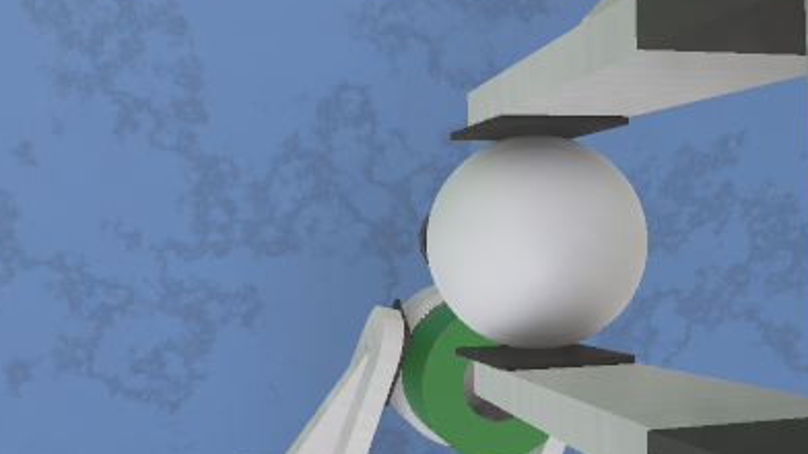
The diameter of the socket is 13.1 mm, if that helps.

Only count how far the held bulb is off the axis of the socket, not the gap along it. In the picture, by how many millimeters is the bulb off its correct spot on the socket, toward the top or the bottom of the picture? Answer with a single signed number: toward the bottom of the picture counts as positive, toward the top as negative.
-19.0 mm
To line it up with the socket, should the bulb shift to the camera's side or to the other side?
the other side
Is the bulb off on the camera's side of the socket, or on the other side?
the camera's side
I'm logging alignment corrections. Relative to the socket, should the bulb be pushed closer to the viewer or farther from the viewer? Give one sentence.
It should be pushed farther from the viewer.
